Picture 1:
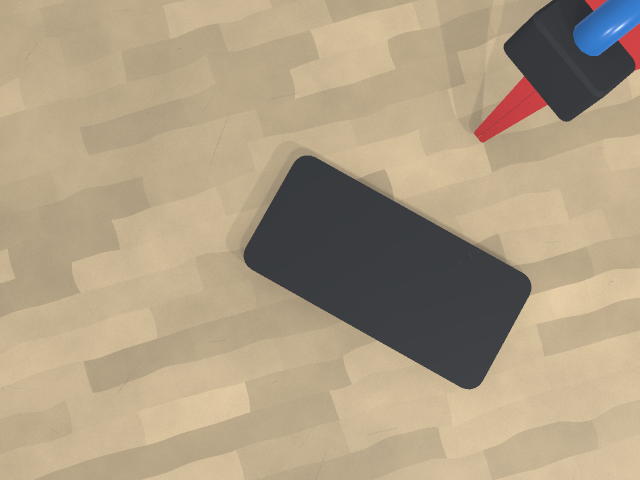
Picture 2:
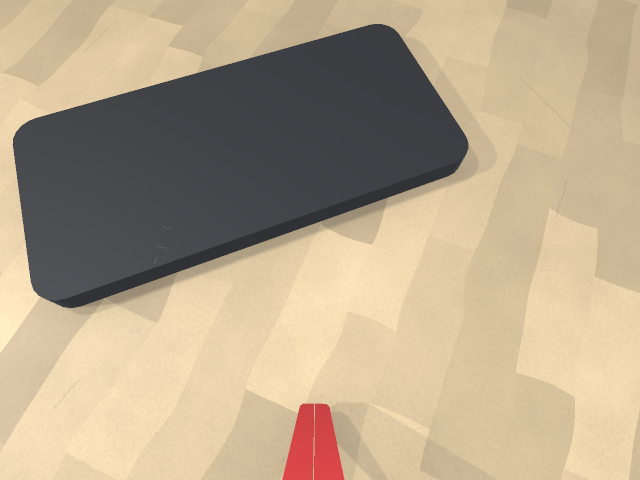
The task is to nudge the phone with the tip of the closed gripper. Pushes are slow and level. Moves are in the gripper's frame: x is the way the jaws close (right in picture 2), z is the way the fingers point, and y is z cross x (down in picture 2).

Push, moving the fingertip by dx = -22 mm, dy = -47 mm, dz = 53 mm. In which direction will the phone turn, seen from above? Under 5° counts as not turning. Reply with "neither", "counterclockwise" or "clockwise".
neither
